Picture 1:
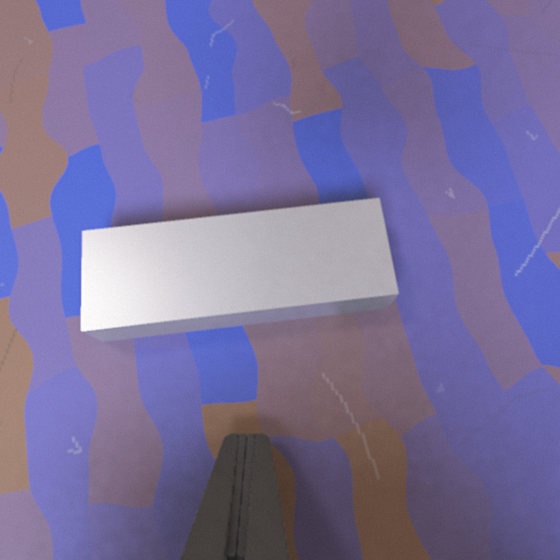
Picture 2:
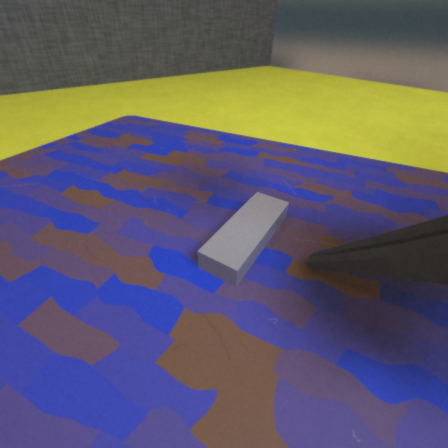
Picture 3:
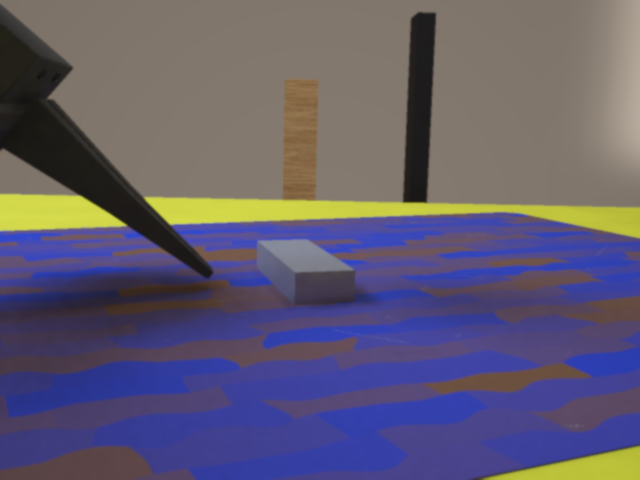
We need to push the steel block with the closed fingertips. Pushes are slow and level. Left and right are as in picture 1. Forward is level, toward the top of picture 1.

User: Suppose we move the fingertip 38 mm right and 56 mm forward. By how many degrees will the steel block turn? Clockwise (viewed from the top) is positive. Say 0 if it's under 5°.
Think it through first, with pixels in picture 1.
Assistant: The push goes from [247, 438] to [382, 235].
In picture 1, it goes mostly up.
The center of mass is at [239, 270].
The push's line passes right of the center of mass.
Pushing up, right of the center of mass, turns it counterclockwise.
Answer: -21
